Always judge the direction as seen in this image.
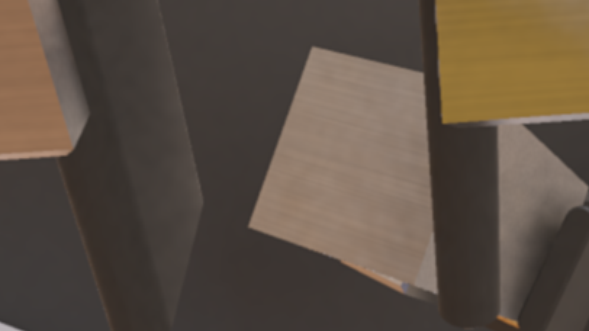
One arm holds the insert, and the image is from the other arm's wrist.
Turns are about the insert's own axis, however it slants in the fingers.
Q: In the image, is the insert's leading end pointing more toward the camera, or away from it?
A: toward
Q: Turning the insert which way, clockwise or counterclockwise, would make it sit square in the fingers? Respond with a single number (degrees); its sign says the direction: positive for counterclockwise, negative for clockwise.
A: -7
